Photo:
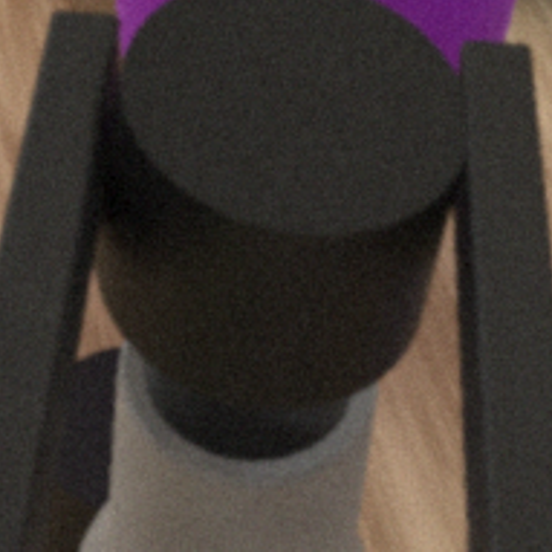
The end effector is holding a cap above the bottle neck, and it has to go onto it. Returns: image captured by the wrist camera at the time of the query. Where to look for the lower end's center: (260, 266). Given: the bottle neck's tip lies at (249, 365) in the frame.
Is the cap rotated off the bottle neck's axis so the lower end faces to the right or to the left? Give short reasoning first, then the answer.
Lower end at (260, 266)
10 mm back along its center line: (279, 170)
If it were straight, that would be at (270, 169)
The difference has a component of 9.5 px to the right
At about 13.5 px/mm, that's 9.5 / 13.5 = 0.7 mm
Its top leans asin(0.7 / 10) = 4° that way, so its lower end points to the left
=> Left
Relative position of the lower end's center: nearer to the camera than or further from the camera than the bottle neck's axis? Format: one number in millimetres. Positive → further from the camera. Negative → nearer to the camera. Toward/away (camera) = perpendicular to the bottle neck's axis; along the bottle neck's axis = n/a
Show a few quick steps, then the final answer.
Lower end at (260, 266), bottle neck at (249, 365)
Gap along the axis ≈ 12.6 mm
Pushed straight on, it lands at (247, 380)
Its miss has a component of 14.4 px nearer to the camera
Scale that way ≈ 10.66 px/mm
Offset = 14.4 / 10.66 = 1.4 mm
=> -1.4
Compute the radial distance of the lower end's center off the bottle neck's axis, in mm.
1.3
